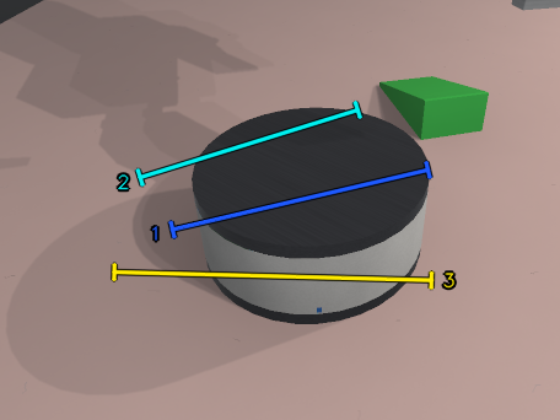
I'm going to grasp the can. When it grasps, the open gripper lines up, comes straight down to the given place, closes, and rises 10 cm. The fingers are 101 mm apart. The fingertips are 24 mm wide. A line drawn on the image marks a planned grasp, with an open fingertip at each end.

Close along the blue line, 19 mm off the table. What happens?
It's held firmly, and lifts cleanly.
